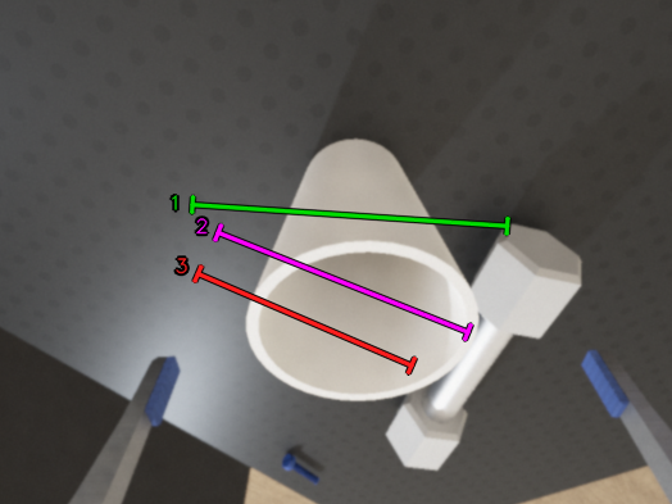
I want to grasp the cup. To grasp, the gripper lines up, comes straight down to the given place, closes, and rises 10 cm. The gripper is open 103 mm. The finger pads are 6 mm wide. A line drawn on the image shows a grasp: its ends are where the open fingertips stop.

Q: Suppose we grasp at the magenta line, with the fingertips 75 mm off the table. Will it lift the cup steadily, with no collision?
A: Yes
